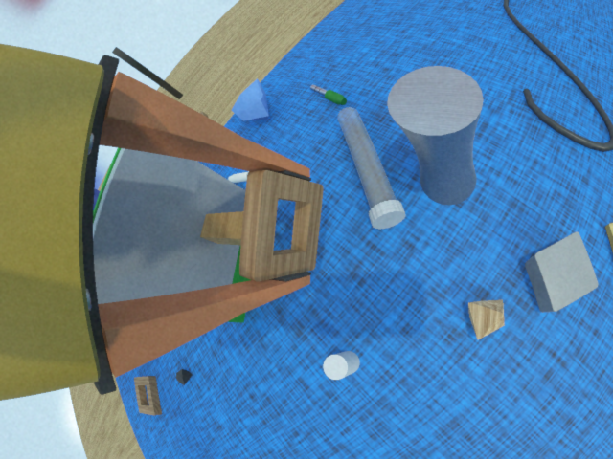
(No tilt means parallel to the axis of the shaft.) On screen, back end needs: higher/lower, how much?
Higher, 7°
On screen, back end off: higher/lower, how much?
Lower, 7°
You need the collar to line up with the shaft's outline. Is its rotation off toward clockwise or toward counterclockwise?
It's off toward counterclockwise.
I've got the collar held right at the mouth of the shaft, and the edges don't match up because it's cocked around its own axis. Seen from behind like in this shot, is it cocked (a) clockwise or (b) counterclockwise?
b
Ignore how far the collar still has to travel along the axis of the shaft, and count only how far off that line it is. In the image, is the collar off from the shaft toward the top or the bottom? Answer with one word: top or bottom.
top
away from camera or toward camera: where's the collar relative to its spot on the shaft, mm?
away from camera, 2 mm
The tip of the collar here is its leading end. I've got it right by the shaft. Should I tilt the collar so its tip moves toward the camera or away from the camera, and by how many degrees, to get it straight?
Tip toward the camera, 2°
